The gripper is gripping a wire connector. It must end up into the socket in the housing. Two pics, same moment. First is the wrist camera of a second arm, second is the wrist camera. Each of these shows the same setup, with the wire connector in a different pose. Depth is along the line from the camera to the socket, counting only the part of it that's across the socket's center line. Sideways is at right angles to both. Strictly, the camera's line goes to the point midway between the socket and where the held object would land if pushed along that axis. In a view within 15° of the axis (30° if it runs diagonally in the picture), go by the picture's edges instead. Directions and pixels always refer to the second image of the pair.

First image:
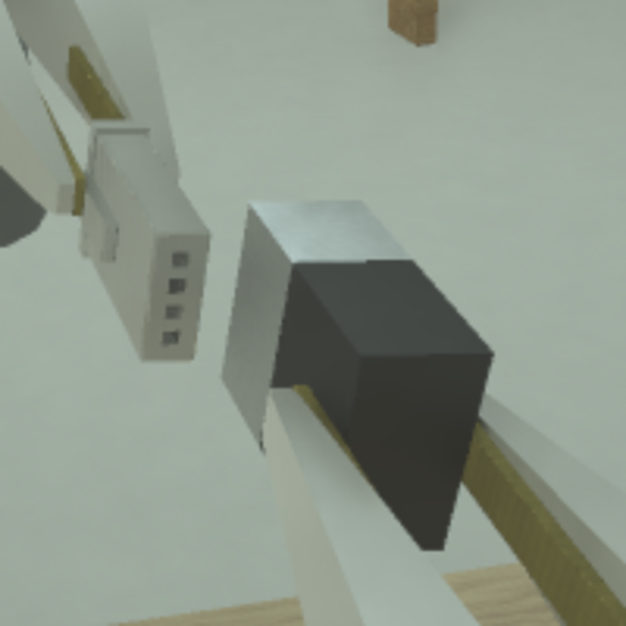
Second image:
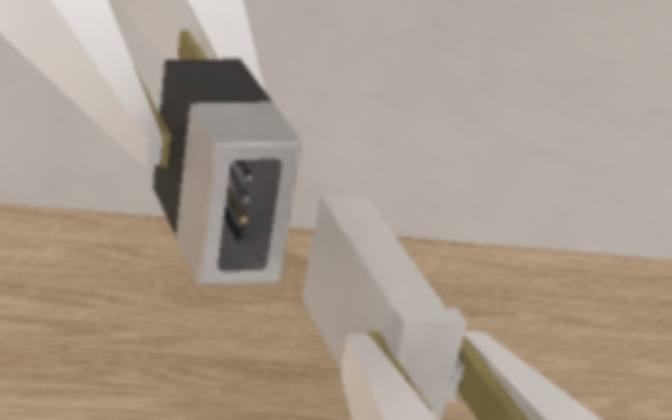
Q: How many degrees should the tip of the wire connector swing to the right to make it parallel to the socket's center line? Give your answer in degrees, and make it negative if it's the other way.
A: -1.5
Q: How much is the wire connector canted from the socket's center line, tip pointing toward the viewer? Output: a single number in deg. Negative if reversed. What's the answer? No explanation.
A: 1.0
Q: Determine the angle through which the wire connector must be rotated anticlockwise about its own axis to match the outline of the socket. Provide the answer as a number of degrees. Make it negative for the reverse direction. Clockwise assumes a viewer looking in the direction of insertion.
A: 0.0
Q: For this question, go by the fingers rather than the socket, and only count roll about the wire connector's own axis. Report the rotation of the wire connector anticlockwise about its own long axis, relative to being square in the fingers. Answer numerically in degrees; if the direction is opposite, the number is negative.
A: 0.0
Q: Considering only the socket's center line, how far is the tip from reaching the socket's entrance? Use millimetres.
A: 2.9 mm

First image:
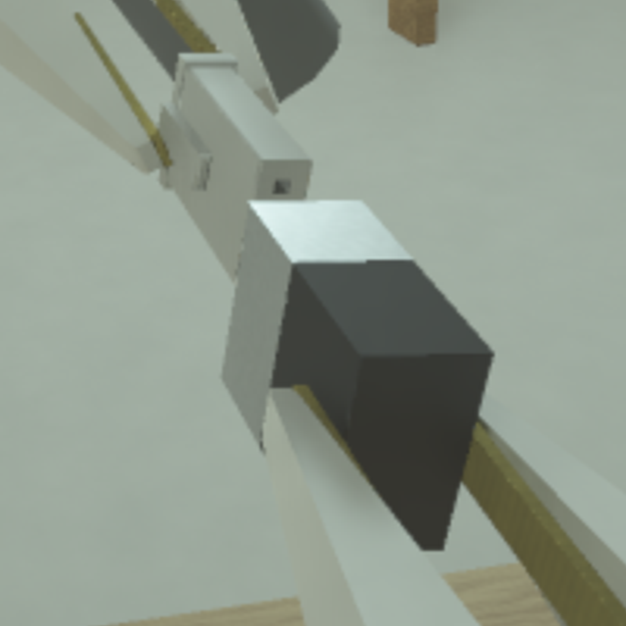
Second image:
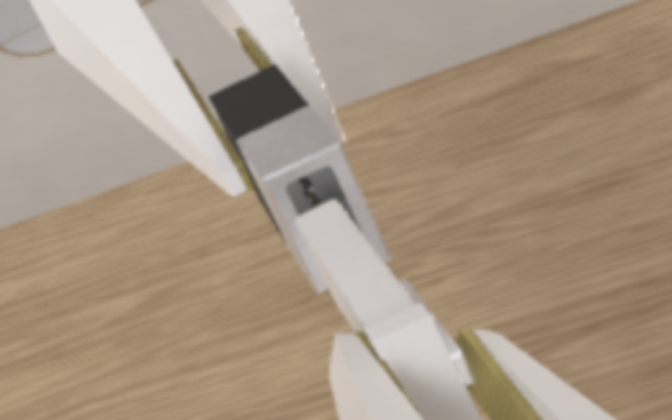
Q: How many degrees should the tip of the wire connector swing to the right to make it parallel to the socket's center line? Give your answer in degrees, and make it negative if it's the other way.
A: 0.5
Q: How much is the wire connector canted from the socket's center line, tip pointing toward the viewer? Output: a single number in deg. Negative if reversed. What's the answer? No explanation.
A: -0.2
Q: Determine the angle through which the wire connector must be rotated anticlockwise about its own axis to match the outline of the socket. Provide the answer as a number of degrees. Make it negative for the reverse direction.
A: -1.6
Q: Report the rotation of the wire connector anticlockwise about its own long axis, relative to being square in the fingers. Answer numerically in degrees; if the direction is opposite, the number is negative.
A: 30.1
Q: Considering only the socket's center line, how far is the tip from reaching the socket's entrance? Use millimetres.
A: 8.4 mm

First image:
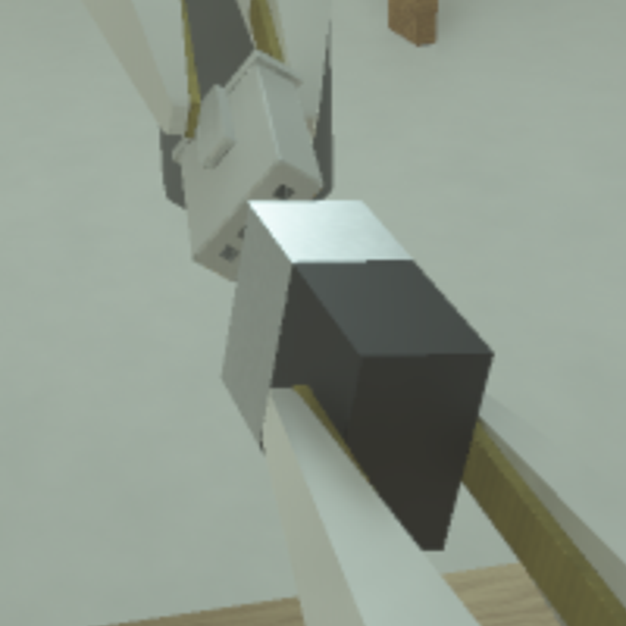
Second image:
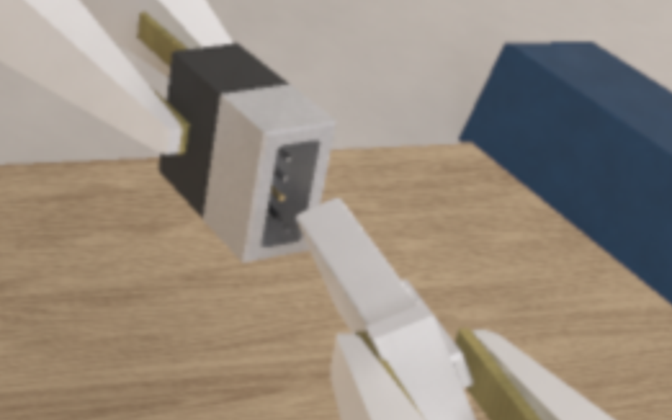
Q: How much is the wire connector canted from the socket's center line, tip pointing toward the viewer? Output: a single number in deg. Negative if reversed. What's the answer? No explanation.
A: -12.0
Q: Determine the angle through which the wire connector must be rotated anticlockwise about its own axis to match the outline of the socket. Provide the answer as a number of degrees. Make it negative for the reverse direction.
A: -27.1
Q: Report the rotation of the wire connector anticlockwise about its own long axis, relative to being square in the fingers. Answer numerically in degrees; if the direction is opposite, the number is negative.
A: 27.1
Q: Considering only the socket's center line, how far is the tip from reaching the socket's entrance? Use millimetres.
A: 12.2 mm

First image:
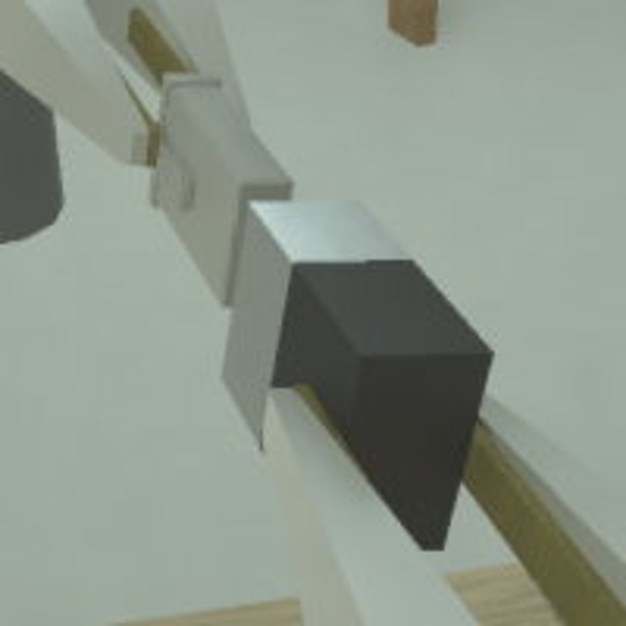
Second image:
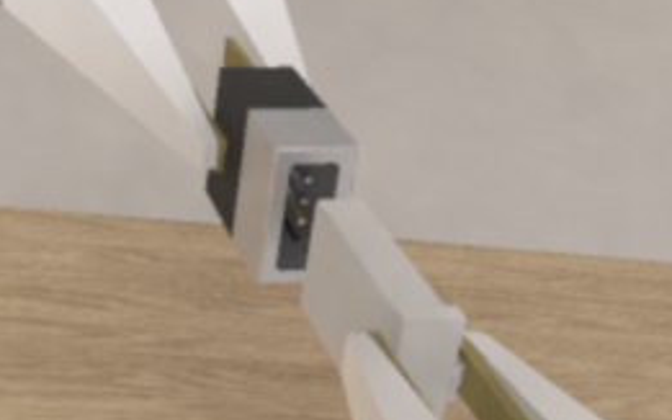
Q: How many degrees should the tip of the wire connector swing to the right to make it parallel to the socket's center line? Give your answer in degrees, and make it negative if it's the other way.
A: 0.0
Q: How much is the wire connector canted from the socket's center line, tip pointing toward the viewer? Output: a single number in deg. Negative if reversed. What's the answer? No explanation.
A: 0.0
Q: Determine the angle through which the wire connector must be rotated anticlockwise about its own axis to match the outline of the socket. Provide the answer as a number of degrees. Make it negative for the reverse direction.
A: 0.0
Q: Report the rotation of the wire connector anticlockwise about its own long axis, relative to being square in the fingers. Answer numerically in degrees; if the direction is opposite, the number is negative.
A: 0.0
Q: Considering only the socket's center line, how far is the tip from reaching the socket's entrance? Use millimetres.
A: 7.7 mm
